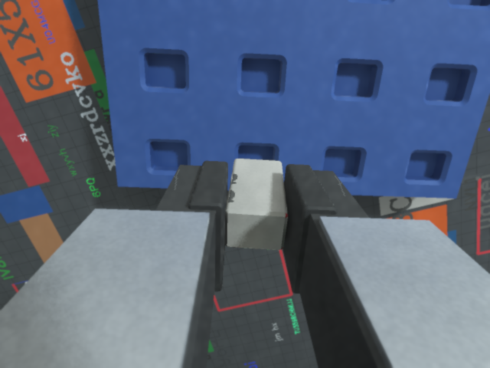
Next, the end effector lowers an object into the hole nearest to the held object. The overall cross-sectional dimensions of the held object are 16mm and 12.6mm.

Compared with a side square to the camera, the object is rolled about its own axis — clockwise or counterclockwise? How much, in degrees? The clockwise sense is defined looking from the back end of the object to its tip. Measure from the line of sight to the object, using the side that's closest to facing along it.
clockwise, 2 deg
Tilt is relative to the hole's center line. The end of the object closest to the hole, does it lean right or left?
It leans right.
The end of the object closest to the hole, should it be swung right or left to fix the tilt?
It should be swung left.
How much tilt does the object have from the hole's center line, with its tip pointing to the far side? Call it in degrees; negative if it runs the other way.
-9
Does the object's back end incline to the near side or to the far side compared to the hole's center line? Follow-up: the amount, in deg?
far side, 9 deg
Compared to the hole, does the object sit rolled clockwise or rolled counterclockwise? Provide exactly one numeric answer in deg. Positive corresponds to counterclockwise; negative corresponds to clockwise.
0
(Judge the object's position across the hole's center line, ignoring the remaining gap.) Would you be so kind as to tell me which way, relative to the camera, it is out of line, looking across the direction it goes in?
Toward the camera
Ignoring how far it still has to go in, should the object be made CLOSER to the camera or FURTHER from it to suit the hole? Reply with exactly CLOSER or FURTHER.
FURTHER
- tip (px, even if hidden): (256, 175)
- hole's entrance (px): (256, 161)
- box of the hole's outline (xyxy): [237, 145, 275, 175]
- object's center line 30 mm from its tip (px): (255, 230)
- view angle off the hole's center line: 17 deg
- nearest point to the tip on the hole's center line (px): (261, 187)
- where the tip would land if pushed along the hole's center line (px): (252, 150)
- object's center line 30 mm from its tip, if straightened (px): (263, 213)
